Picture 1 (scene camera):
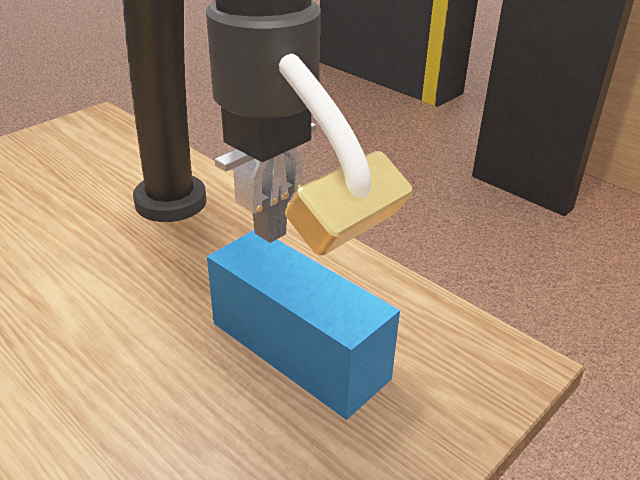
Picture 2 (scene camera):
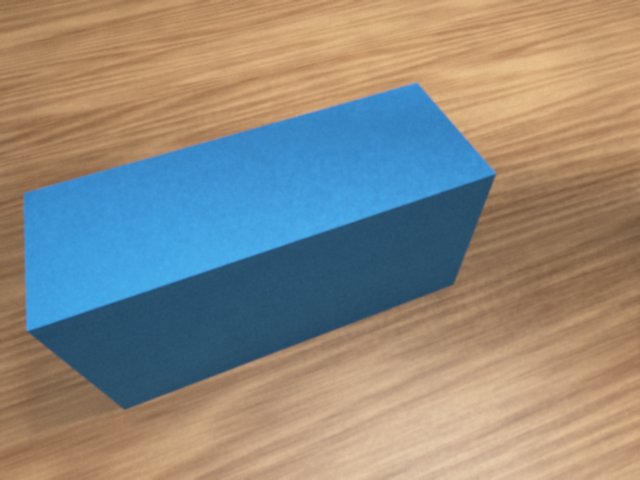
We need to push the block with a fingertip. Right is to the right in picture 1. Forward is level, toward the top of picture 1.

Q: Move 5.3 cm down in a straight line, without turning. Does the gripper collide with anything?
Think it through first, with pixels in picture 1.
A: Path of the gripper's tip: (270, 233) to (272, 286)
Height above the table: 16.5 cm to 11.2 cm
Nothing is in the way.
Answer: No
